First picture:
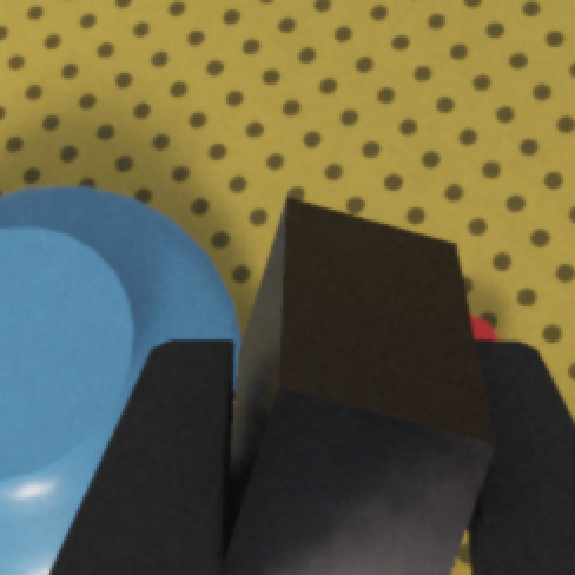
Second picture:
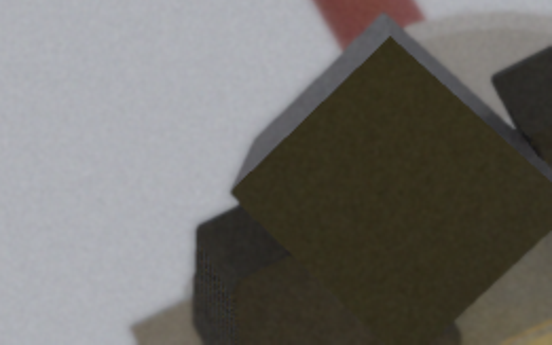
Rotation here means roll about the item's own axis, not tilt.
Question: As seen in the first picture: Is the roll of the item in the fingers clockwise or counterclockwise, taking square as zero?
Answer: Clockwise
